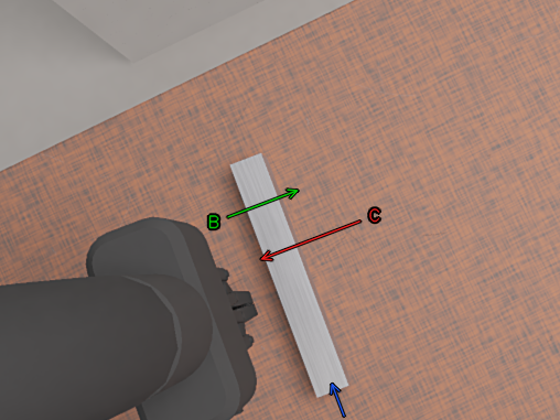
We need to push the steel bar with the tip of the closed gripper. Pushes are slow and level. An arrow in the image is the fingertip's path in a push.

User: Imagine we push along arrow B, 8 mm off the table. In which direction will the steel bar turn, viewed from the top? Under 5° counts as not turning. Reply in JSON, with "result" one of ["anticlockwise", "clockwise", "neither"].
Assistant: {"result": "clockwise"}
